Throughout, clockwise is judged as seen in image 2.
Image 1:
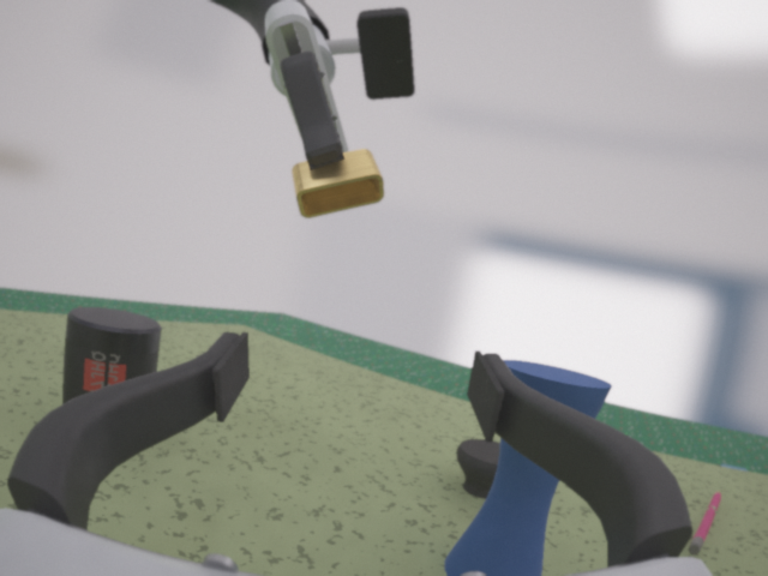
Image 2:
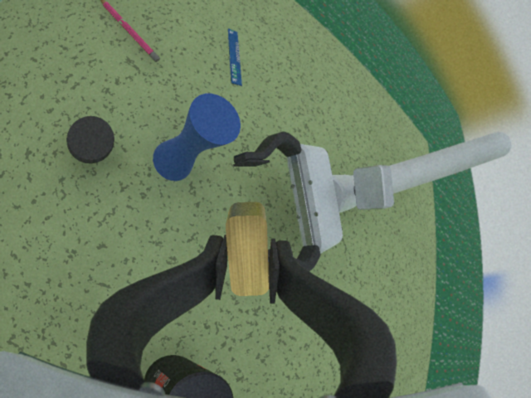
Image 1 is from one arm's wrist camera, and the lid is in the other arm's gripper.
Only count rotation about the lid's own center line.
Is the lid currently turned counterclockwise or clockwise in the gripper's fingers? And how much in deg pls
counterclockwise, 7 deg
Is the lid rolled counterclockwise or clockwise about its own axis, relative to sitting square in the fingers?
counterclockwise
